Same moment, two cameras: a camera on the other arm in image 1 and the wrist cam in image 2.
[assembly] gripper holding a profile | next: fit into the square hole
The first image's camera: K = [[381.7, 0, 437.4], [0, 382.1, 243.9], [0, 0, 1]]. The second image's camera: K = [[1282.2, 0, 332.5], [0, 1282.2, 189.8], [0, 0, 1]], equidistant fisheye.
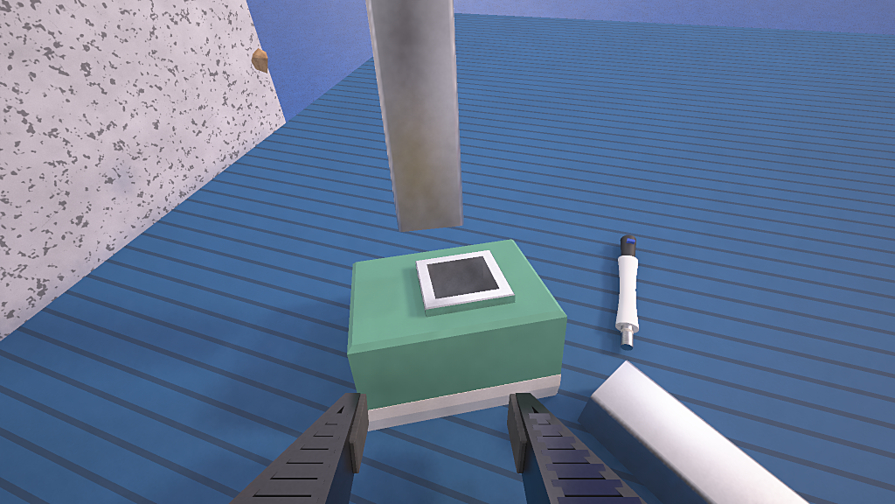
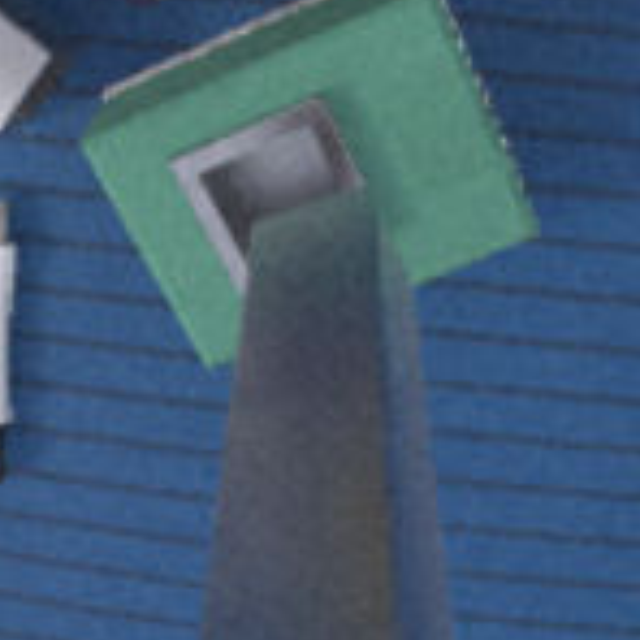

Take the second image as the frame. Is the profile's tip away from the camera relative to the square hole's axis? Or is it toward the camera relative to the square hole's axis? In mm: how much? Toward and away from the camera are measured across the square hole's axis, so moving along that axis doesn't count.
toward, 0.8 mm
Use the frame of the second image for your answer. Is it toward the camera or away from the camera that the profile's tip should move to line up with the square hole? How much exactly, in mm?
away, 0.8 mm
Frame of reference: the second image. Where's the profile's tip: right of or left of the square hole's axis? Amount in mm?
right, 9.3 mm
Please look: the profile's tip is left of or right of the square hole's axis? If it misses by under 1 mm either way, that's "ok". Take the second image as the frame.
right
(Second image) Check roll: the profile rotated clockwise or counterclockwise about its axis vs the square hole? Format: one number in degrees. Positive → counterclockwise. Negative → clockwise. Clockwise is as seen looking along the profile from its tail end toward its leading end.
-5
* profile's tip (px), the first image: (429, 214)
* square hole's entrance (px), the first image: (461, 275)
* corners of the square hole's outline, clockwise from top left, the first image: (426, 264), (482, 255), (499, 288), (435, 299)
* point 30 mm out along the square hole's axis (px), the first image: (456, 195)
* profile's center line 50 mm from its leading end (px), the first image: (412, 39)
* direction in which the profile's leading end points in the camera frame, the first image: [0.07, 0.87, 0.49]
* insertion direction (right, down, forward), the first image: [0.07, 0.87, 0.49]
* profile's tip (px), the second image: (333, 257)
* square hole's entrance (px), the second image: (279, 202)
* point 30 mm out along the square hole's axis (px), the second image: (272, 279)
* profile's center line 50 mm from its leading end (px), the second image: (333, 433)
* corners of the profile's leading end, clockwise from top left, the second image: (250, 222), (372, 181), (414, 291), (296, 329)
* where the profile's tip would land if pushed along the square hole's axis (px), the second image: (333, 200)
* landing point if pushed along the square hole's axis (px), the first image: (434, 273)
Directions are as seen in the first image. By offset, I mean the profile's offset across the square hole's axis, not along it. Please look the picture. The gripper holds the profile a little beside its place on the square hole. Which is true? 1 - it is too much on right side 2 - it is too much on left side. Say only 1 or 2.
2
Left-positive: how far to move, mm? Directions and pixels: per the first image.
-9.0 mm
